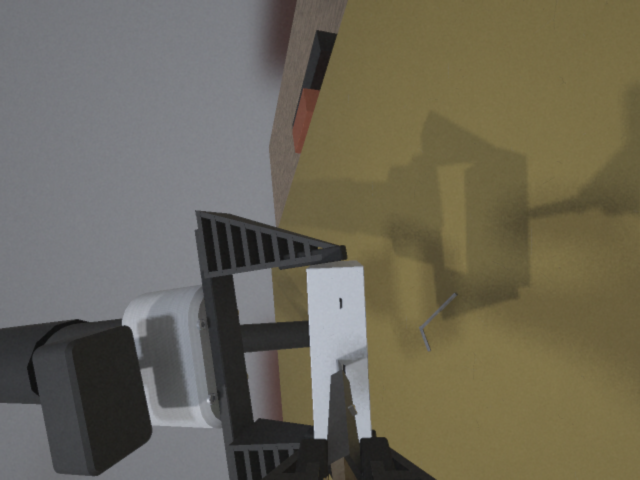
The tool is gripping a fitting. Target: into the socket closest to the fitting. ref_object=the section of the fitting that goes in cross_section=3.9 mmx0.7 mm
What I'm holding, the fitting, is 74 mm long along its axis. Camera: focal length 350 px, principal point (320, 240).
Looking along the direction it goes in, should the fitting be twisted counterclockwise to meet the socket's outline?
No.
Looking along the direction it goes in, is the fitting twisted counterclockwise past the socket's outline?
Yes.
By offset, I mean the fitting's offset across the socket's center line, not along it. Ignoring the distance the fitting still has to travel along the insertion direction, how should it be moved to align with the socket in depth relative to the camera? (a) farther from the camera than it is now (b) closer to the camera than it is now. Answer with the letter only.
a
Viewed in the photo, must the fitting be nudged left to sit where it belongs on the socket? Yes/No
No
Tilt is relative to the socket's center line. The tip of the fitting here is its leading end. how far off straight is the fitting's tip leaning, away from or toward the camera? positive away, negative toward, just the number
-3°
